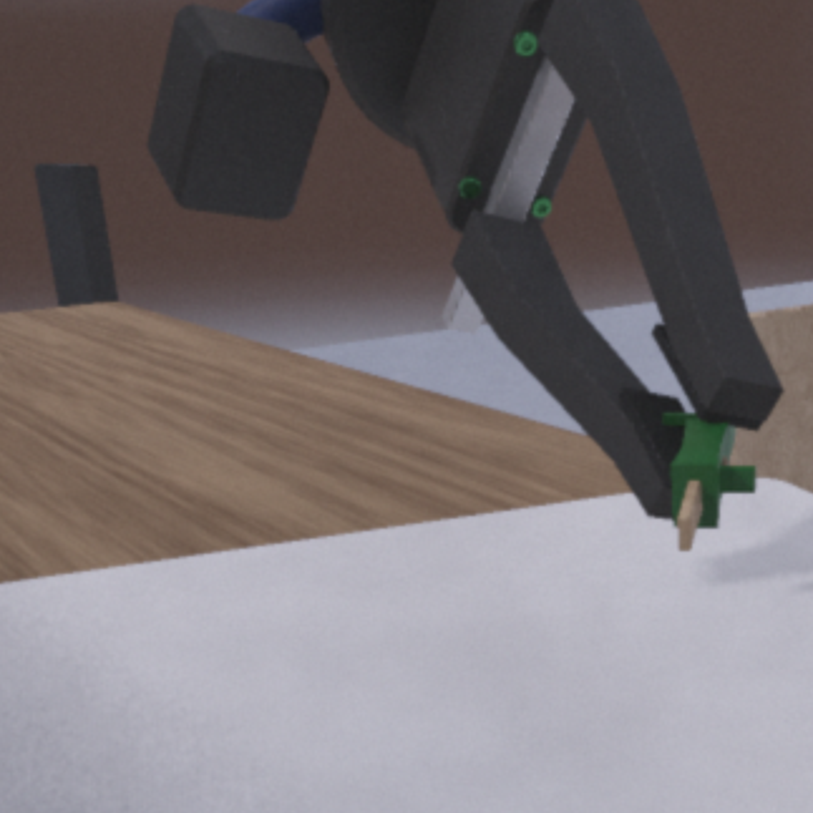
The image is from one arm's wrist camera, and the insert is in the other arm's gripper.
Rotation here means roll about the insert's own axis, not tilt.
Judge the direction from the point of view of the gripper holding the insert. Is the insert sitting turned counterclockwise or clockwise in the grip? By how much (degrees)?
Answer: 29 degrees clockwise

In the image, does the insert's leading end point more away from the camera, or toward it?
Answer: Toward

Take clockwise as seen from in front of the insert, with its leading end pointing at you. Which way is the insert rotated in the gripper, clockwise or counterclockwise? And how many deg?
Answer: 29 degrees counterclockwise

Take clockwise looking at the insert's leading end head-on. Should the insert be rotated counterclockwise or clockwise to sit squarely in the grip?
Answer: Clockwise
